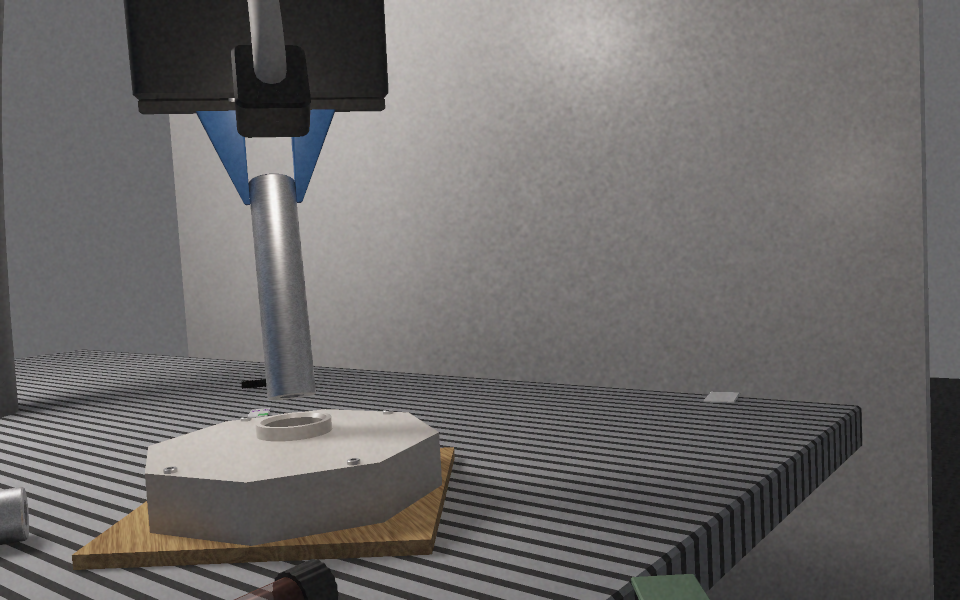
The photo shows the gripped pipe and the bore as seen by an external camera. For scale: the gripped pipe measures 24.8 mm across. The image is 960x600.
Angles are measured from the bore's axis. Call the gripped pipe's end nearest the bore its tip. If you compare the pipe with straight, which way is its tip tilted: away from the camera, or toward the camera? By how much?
Toward the camera, 16.0 degrees

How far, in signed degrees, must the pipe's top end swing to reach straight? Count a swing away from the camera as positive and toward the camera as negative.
-16.0°
